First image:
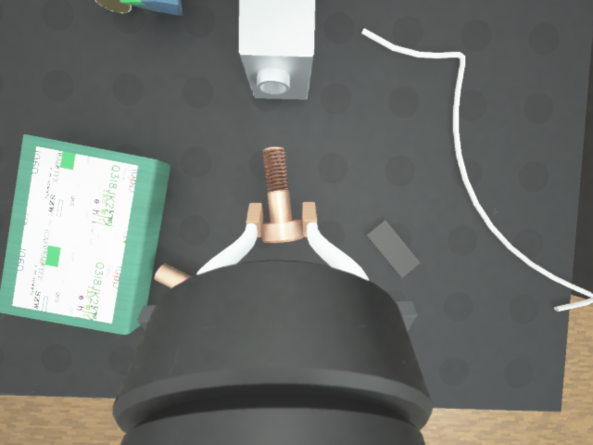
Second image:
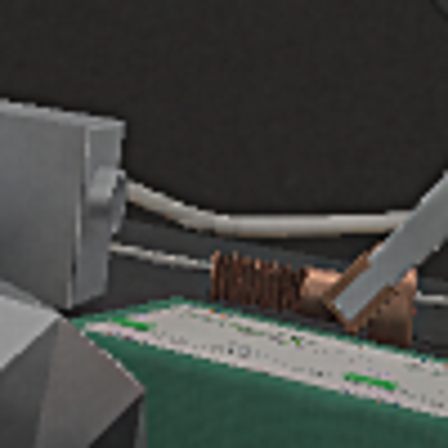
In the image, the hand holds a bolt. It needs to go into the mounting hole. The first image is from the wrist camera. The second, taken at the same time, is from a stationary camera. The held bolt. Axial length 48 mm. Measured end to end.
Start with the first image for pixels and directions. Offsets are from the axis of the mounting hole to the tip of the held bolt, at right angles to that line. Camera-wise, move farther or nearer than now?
Nearer
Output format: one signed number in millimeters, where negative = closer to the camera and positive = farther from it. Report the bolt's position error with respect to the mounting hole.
13.0
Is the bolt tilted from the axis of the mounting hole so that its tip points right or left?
Left
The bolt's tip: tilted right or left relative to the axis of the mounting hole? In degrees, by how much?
7° left
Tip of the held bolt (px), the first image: (273,149)
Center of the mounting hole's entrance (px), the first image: (273,88)
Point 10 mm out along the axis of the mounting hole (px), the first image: (272,109)
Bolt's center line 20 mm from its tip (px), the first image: (277,187)
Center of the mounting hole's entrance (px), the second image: (118,201)
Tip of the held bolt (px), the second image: (212,275)
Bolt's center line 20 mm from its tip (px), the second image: (295,290)
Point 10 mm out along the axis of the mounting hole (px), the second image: (157,208)
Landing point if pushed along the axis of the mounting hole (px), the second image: (112,255)
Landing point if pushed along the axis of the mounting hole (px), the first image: (274,99)
